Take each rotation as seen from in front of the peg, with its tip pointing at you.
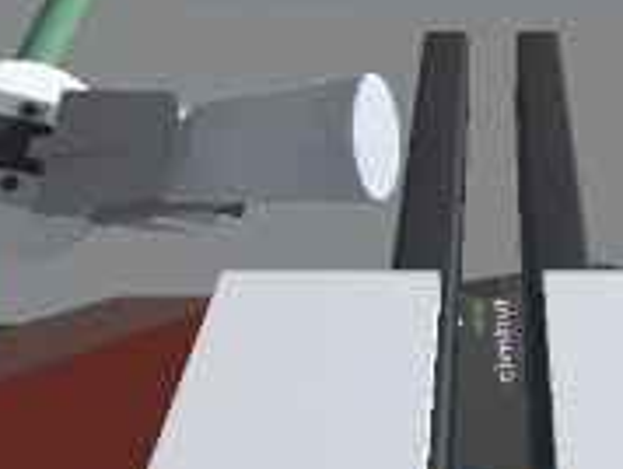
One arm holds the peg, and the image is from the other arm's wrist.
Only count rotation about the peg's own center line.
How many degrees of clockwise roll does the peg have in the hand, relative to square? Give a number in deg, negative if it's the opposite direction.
-17
